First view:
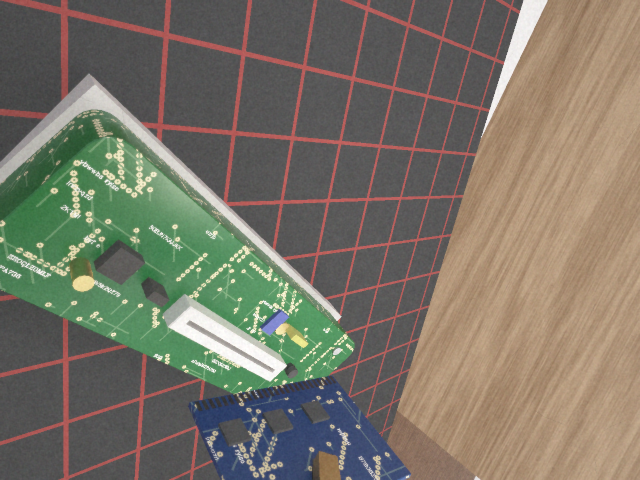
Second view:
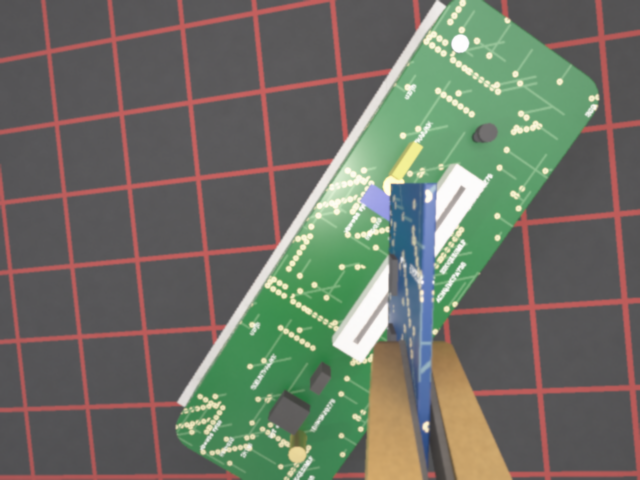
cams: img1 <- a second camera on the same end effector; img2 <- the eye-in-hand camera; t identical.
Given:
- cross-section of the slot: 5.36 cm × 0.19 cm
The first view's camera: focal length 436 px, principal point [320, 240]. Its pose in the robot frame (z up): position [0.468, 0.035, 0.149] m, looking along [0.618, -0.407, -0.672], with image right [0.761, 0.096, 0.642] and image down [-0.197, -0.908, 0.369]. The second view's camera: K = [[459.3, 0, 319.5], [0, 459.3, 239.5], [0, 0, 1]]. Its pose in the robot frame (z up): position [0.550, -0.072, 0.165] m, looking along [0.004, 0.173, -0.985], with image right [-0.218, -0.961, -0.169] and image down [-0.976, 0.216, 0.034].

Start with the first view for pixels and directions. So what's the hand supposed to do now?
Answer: Tilt the held PCB's back end 3° to the left, pivoting on its leading end. Twist it 33° clockwise, as seen from its back end. Move the held PCB 3.4 mm to the left and 8.7 mm away from the viewer. Then guide it straight in.
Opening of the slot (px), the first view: [235, 349]
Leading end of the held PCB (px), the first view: [268, 388]
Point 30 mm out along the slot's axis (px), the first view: [269, 413]
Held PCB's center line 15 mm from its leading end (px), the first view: [291, 424]
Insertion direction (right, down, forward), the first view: [-0.50, -0.52, 0.69]
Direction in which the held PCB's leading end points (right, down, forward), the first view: [-0.54, -0.48, 0.69]
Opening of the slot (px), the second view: [408, 266]
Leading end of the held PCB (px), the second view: [391, 303]
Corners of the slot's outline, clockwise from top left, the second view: [460, 185], [465, 189], [358, 344], [353, 340]
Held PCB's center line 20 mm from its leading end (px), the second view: [403, 332]
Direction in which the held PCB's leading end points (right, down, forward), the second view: [0.05, -0.12, 0.99]
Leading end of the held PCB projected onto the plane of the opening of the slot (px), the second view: [375, 275]
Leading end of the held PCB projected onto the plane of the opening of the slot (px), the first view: [236, 331]
